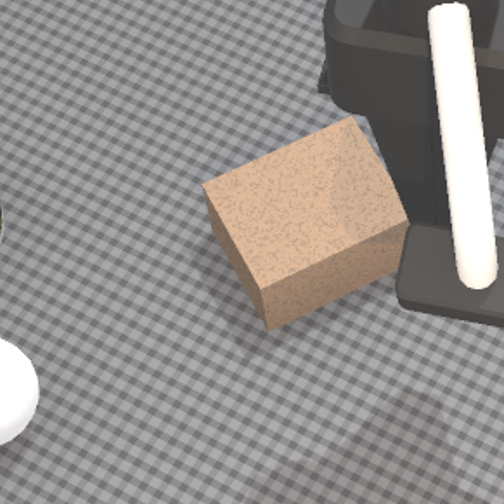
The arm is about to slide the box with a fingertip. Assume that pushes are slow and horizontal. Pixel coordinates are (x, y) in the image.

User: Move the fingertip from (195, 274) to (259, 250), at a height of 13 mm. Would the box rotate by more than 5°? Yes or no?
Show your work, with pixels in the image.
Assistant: In the image, it goes mostly right.
The center of mass is at (310, 223). Projected to the push's height, it's at (311, 232).
The push's line passes through the center of mass.
Pushing right, through the center of mass, slides it with almost no turn.
Answer: No
